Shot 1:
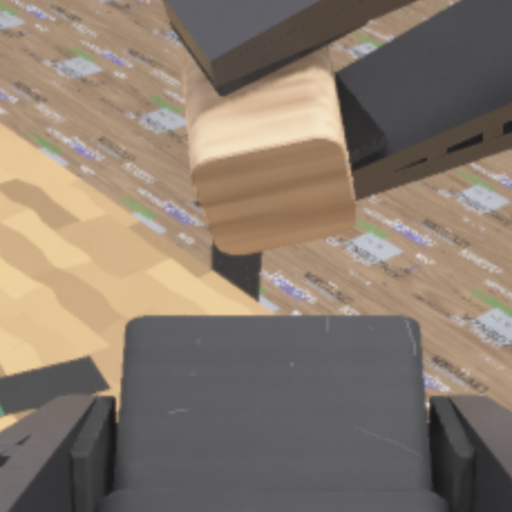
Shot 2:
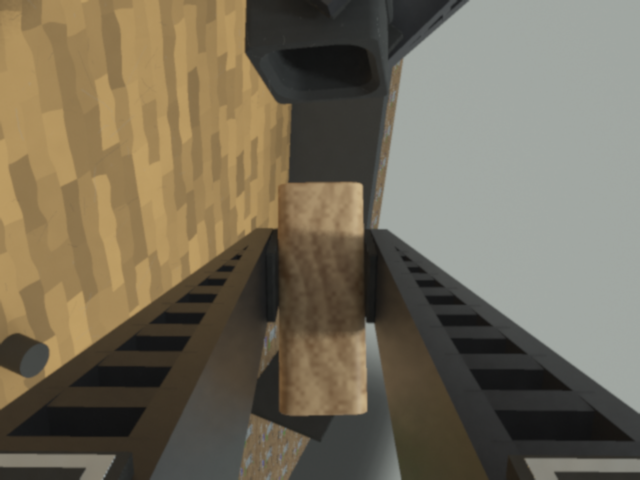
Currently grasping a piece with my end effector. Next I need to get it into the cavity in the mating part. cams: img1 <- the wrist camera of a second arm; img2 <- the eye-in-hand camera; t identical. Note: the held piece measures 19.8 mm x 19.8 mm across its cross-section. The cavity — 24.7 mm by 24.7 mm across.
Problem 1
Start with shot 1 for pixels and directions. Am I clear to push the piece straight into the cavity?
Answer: Not yet. Tilt the piece's tail end 6° right, pivoting on its leading end. Twist it 11° counterclockwise, as seen from its tail end. Then push it straight in.
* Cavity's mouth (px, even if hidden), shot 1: (272, 395)
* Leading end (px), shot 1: (277, 199)
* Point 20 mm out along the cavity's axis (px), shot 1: (272, 262)
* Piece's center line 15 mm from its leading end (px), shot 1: (266, 116)
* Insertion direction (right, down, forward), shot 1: [0.00, 0.86, -0.51]
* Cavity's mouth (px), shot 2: (321, 75)
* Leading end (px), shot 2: (320, 189)
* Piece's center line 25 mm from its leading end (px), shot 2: (321, 291)
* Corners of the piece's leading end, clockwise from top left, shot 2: (276, 182), (363, 181), (357, 195), (282, 196)
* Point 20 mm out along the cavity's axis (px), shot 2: (321, 149)
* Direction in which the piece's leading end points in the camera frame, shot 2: [-0.01, -1.00, 0.08]
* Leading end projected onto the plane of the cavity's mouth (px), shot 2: (321, 74)
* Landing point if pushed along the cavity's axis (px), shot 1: (277, 395)
